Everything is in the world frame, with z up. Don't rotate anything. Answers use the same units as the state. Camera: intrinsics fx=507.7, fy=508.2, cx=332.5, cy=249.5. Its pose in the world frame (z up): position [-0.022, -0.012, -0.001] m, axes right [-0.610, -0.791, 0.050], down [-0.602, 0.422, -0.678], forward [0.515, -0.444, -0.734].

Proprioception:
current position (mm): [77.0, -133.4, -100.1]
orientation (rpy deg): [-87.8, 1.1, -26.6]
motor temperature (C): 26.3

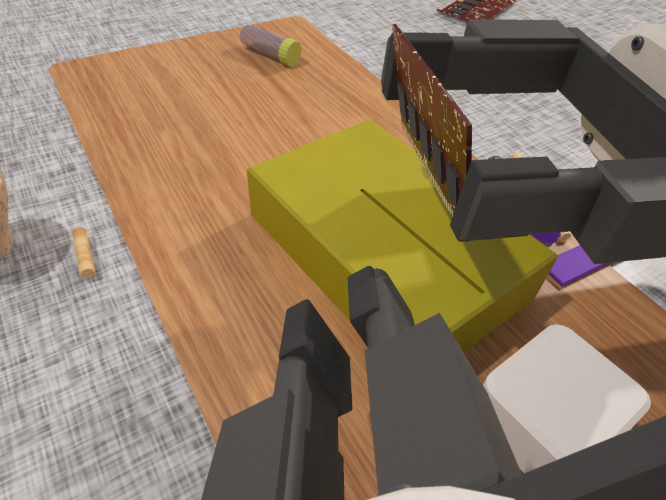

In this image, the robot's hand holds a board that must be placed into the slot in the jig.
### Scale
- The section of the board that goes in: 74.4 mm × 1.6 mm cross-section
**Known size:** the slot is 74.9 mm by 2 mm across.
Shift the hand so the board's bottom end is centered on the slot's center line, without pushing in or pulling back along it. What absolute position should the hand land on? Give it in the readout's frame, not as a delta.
[77.0, -133.4, -100.1]
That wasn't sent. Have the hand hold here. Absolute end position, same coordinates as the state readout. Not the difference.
[77.0, -133.4, -100.1]
